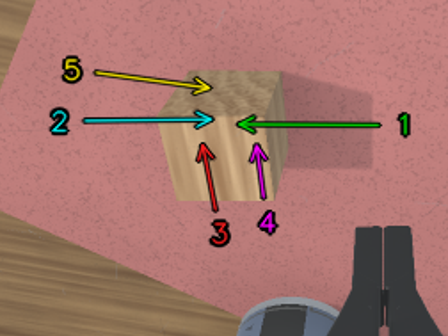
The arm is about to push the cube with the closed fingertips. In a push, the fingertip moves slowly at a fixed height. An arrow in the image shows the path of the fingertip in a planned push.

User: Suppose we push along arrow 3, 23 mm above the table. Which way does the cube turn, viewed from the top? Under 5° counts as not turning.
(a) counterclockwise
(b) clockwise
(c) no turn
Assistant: b
